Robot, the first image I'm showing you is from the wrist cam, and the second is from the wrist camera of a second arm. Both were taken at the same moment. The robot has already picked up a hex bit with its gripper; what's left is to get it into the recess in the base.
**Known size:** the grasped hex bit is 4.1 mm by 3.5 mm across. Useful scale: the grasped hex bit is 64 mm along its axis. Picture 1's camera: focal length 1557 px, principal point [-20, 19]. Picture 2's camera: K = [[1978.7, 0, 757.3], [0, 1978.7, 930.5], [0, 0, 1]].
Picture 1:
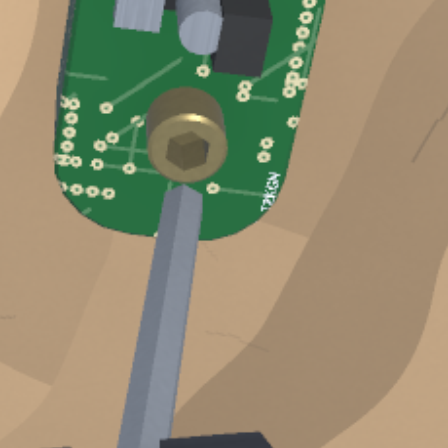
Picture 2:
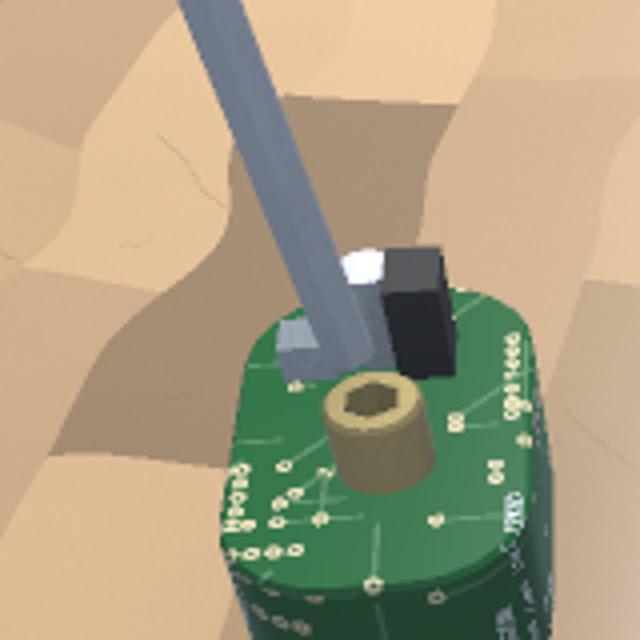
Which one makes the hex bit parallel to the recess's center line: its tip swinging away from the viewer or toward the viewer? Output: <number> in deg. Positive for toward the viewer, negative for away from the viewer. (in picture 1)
+5
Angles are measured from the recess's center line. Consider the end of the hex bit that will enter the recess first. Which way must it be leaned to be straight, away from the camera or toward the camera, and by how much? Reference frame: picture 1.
Toward the camera, 5°
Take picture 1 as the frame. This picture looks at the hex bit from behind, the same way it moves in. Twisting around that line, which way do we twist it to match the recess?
Clockwise.
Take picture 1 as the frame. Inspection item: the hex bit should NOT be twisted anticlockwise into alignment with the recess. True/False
True
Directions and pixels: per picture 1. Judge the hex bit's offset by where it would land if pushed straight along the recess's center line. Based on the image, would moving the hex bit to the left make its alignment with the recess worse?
Yes
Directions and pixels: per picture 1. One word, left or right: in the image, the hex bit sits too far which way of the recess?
left
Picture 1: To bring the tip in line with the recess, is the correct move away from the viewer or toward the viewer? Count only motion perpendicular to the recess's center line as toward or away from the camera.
toward
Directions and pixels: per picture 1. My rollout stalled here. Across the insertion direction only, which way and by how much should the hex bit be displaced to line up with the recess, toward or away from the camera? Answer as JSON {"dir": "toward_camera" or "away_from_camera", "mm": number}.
{"dir": "toward_camera", "mm": 2}
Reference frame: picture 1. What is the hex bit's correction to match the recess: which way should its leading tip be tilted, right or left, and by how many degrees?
Left, 7 degrees
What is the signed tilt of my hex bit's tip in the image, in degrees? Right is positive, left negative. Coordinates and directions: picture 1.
7°
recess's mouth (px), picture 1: [187, 151]
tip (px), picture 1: [183, 201]
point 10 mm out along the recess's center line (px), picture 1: [193, 207]
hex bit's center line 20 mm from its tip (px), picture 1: [164, 316]
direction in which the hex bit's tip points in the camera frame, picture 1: [0.20, -0.37, 0.91]
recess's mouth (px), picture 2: [371, 399]
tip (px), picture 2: [351, 358]
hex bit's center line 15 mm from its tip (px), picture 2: [276, 169]
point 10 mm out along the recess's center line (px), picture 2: [344, 285]
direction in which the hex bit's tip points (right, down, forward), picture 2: [0.18, 0.63, 0.75]
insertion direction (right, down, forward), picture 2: [0.04, 0.61, 0.79]
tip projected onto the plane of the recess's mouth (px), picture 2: [366, 419]
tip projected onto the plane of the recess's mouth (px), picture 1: [180, 171]
